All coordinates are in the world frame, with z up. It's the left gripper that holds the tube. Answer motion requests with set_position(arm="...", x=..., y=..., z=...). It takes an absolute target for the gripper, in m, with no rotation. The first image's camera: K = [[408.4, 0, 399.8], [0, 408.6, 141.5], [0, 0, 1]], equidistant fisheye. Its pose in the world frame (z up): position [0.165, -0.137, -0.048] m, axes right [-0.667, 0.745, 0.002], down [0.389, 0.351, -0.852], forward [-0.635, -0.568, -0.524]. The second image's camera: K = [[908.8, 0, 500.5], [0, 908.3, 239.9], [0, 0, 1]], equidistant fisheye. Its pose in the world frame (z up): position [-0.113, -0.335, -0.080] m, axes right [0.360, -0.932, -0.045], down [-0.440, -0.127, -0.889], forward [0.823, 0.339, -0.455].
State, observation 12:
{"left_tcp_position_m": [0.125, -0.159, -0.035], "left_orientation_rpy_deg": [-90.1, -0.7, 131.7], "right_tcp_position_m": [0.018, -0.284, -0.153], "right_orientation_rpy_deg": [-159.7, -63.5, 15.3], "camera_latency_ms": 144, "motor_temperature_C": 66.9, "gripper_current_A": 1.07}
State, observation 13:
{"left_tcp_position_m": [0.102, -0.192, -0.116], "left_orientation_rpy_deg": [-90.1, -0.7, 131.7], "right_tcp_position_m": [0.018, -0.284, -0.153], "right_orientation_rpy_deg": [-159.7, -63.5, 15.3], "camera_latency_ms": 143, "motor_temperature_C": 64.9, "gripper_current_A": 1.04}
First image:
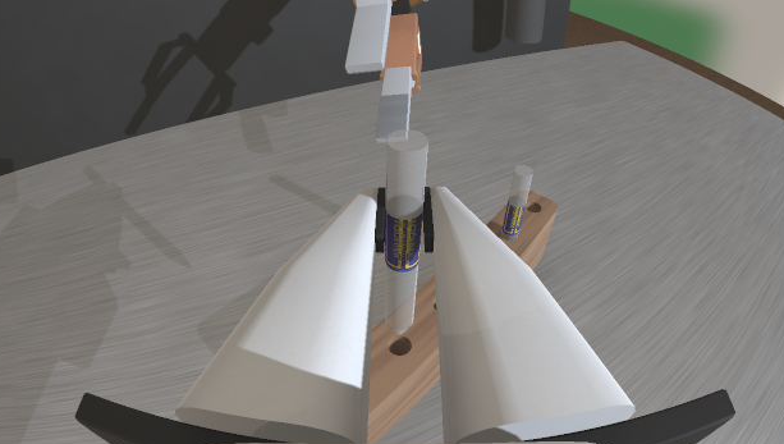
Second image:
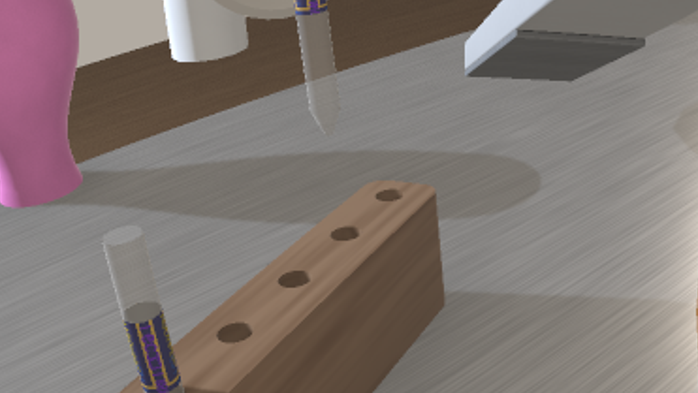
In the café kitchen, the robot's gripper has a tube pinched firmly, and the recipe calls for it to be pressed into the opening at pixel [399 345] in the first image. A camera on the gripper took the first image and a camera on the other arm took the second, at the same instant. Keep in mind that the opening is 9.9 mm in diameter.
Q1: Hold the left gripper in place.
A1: set_position(arm="left", x=0.102, y=-0.192, z=-0.116)
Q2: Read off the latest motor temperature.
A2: 64.9 C
